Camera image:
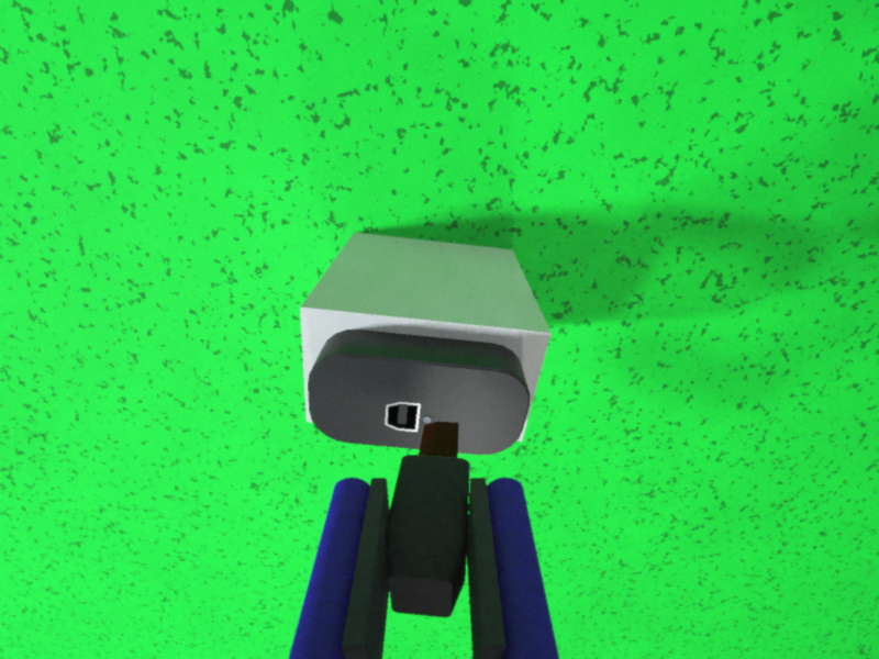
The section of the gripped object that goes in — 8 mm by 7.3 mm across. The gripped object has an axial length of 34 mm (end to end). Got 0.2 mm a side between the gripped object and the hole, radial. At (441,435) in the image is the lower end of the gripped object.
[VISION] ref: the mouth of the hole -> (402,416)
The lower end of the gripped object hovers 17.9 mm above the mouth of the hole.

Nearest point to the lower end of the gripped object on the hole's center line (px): (395,468)
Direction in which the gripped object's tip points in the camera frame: [0.09, -0.46, 0.88]
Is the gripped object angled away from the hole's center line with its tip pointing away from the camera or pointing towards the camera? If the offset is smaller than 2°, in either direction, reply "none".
none
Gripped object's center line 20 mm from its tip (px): (431,515)
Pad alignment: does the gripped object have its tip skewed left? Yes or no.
No
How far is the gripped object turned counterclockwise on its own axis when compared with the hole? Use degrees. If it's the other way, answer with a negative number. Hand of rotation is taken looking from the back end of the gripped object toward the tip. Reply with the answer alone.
+6
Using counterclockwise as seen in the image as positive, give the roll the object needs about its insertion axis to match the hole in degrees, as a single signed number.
-6
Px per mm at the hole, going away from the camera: 3.0
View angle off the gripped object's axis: 42°
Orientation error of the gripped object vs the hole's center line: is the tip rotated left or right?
Right
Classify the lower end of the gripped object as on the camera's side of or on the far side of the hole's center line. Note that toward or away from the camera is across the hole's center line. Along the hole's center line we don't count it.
Camera's side
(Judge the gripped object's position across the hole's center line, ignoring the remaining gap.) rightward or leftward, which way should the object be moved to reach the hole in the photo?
leftward
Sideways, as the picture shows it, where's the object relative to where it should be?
Too far right
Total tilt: 5°
